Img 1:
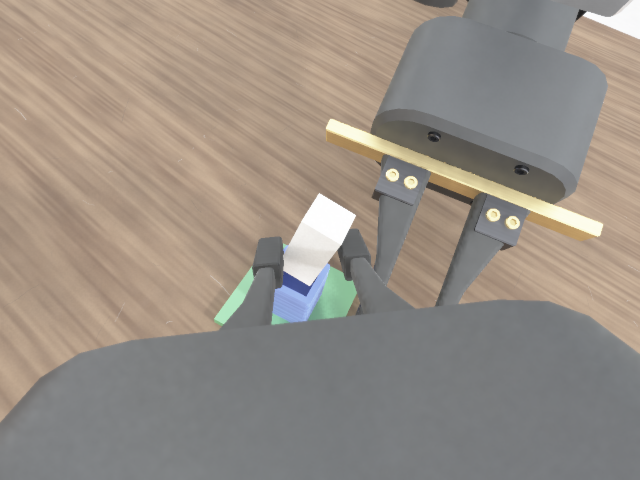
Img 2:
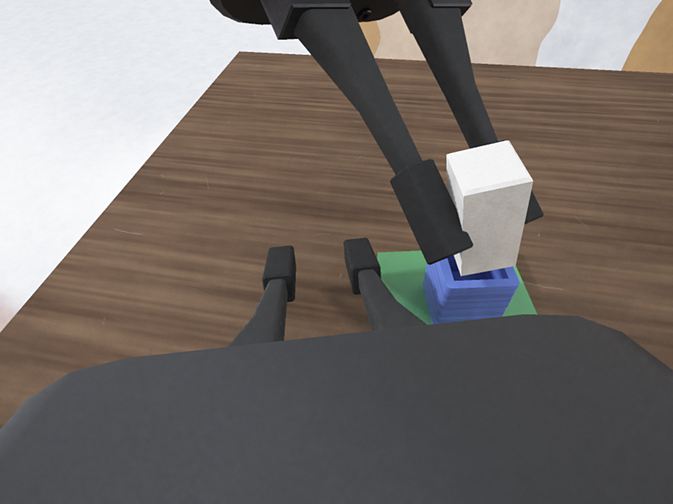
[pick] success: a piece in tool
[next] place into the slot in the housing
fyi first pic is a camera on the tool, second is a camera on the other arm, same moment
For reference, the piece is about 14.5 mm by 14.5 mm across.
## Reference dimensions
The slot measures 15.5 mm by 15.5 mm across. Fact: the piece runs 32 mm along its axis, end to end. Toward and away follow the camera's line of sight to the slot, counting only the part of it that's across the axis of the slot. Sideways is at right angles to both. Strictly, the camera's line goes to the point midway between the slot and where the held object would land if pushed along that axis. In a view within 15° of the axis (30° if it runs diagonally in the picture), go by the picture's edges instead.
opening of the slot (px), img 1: (297, 273)
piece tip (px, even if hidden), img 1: (300, 263)
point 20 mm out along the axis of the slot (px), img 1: (303, 244)
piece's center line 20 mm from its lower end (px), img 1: (317, 236)
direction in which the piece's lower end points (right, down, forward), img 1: [-0.34, 0.52, 0.78]
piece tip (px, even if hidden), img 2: (479, 252)
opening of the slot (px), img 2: (474, 259)
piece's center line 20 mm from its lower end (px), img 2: (484, 203)
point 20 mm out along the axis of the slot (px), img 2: (492, 208)
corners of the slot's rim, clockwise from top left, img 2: (442, 241), (492, 239), (508, 278), (454, 280)
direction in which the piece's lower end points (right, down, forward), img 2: [0.23, 0.61, 0.76]
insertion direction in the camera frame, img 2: [0.03, 0.67, 0.74]
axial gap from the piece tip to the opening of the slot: 4.8 mm
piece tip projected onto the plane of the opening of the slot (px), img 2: (475, 263)
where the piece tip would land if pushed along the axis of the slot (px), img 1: (299, 270)

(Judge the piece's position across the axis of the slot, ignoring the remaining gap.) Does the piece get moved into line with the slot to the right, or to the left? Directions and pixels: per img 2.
left

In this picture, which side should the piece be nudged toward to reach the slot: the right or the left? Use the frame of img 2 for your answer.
It should be nudged toward the left.

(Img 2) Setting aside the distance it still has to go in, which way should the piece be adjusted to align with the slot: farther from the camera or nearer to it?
Farther

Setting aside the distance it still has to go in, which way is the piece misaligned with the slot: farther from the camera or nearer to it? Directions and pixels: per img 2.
Nearer

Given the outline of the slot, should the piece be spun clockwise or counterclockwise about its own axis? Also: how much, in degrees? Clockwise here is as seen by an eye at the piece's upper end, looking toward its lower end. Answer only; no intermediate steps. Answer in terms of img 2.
2° clockwise

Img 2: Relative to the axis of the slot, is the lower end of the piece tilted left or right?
right

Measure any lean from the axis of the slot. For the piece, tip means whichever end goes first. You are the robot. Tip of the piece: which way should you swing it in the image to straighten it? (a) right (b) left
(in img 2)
b

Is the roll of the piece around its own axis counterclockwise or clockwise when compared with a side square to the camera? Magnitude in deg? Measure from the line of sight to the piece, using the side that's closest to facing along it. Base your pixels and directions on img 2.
21° counterclockwise

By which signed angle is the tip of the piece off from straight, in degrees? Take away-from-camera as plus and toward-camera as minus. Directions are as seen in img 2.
+8°

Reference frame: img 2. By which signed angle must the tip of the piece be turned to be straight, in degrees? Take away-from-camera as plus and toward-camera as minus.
-8°

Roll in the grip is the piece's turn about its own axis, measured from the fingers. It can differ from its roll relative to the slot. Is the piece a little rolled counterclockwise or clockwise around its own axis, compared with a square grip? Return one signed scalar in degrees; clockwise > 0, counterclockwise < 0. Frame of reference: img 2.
+30

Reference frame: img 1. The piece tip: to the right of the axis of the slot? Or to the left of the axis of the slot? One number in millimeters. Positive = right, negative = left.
+0.5
